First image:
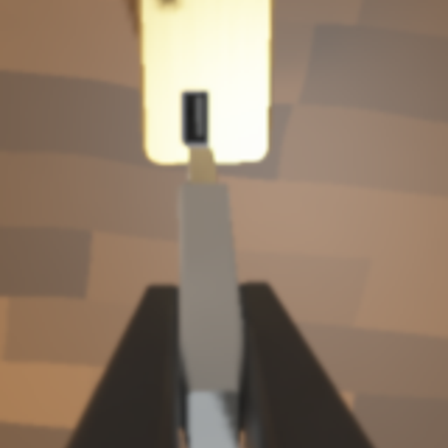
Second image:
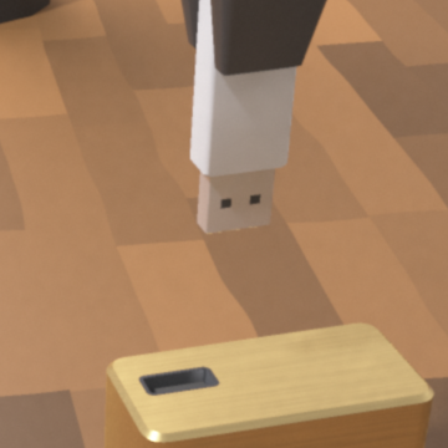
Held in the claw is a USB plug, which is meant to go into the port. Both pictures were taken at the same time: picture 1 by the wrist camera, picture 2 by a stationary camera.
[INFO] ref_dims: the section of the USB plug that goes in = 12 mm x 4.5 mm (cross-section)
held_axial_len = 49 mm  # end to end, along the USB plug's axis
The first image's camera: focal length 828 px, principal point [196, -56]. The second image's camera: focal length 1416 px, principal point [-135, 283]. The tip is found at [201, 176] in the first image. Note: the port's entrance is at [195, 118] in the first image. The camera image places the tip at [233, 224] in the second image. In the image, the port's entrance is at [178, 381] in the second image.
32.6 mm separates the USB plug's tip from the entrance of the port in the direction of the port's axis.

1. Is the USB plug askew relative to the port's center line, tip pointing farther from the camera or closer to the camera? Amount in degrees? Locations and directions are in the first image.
0°

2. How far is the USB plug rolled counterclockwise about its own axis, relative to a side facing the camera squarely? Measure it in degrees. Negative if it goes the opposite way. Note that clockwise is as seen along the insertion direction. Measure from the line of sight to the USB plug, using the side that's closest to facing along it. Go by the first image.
-2

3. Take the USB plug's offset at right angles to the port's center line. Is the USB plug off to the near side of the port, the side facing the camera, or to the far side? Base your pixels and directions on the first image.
near

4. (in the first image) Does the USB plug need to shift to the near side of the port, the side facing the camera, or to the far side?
far

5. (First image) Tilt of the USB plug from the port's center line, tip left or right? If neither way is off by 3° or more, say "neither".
neither

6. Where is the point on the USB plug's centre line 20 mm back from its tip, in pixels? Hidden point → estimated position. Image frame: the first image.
[205, 257]

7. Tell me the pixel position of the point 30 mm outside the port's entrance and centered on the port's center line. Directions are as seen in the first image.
[199, 208]

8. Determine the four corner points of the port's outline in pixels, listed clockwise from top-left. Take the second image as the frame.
[141, 378], [206, 368], [216, 383], [151, 393]

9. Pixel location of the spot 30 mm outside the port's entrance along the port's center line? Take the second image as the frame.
[187, 242]

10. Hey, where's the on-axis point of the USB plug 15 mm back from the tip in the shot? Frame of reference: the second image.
[239, 147]

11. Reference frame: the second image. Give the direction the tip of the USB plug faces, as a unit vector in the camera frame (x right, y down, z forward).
[0.06, 0.86, 0.51]

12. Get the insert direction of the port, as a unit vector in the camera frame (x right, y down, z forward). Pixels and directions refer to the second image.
[0.06, 0.86, 0.51]

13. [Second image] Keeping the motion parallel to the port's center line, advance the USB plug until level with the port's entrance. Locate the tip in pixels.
[221, 375]

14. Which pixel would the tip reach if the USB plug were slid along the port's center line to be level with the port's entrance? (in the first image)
[196, 83]

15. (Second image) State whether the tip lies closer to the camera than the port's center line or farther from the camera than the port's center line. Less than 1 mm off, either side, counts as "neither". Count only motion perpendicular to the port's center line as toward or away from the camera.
Farther
